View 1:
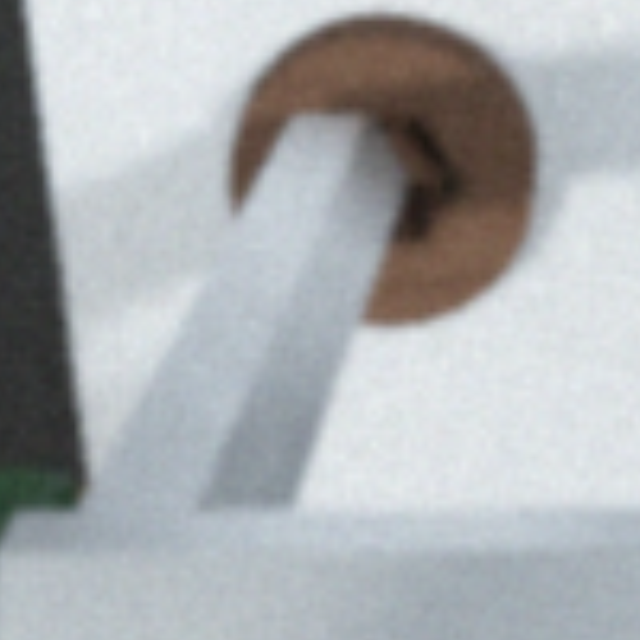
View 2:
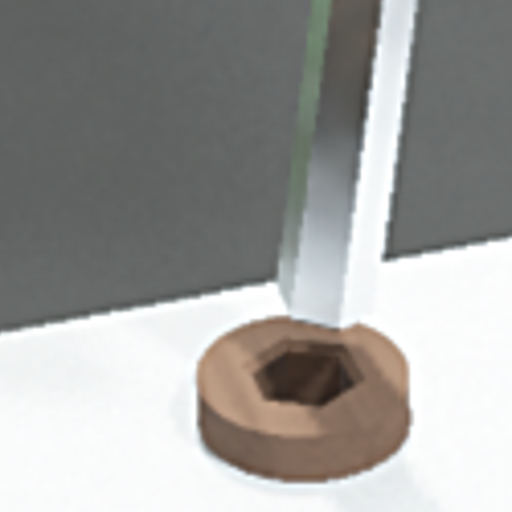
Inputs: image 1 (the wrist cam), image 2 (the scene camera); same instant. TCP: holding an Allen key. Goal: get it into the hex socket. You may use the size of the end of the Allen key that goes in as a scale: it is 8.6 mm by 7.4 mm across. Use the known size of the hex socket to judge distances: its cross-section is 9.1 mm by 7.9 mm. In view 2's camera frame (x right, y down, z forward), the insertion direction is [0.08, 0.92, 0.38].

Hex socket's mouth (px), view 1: [381, 188]
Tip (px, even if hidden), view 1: [336, 176]
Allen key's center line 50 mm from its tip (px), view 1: [212, 453]
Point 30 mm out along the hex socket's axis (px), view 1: [334, 417]
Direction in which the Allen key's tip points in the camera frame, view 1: [0.05, -0.40, 0.92]
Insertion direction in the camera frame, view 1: [0.04, -0.54, 0.84]
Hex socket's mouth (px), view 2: [302, 372]
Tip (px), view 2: [323, 307]
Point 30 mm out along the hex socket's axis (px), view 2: [288, 64]
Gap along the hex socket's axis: 4.7 mm
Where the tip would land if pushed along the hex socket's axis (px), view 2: [325, 353]
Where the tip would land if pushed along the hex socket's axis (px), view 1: [343, 145]
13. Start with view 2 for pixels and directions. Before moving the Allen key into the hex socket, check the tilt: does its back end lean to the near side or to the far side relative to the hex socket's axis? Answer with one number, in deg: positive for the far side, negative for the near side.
3
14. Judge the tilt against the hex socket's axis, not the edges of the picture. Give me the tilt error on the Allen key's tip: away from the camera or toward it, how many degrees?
Toward the camera, 3°
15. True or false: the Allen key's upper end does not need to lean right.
true
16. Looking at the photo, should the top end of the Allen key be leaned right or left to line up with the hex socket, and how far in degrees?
Left, 9°
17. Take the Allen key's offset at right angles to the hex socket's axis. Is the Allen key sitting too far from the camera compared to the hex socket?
Yes
